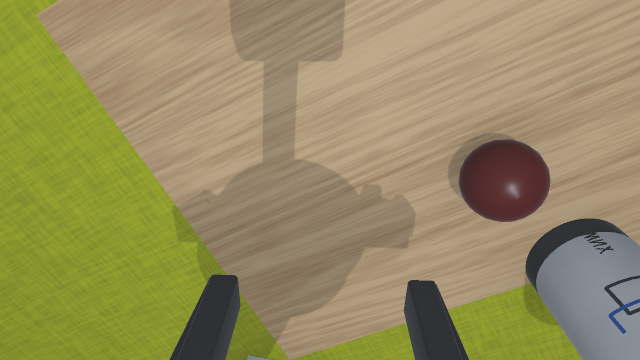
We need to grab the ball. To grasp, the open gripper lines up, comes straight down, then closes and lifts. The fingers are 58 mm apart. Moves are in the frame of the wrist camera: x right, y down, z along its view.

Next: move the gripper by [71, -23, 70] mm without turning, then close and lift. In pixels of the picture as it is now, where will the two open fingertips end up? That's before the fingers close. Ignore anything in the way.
[401, 210] and [510, 213]

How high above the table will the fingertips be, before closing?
31 mm

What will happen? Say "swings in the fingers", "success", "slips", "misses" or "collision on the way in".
collision on the way in

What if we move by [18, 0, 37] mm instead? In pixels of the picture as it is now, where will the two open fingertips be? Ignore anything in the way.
[296, 267] and [426, 270]

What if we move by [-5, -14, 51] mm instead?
[250, 231] and [371, 234]

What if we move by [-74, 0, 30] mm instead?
[81, 271] and [216, 274]

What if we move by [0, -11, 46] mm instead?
[260, 238] and [383, 242]
